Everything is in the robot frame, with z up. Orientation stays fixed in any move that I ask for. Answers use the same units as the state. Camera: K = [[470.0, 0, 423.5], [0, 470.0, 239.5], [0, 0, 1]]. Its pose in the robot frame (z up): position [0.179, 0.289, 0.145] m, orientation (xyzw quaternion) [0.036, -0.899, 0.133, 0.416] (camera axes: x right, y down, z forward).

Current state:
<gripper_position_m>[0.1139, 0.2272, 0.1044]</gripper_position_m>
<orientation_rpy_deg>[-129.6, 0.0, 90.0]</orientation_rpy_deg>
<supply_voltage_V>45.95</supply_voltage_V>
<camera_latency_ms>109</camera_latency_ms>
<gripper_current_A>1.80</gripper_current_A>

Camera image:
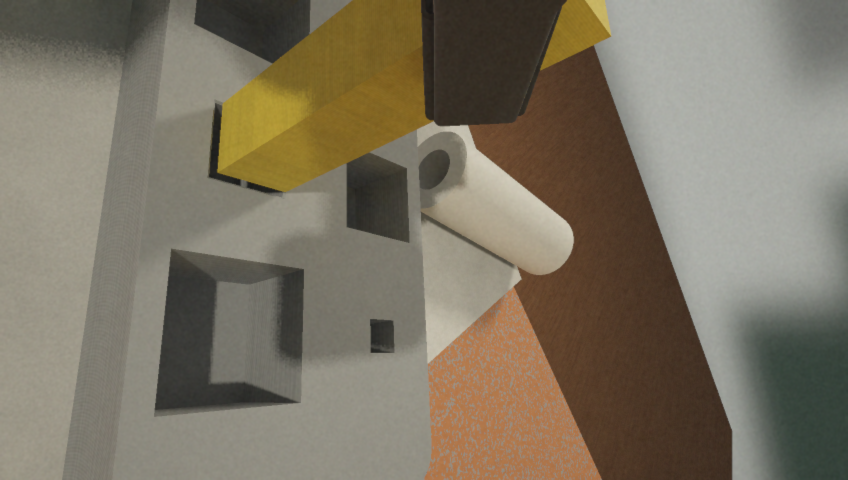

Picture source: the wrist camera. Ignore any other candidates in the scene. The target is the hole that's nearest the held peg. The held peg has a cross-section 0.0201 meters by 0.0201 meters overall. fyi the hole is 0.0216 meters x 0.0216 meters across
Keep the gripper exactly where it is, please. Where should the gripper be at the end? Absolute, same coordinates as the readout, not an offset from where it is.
[0.1139, 0.2272, 0.1044]
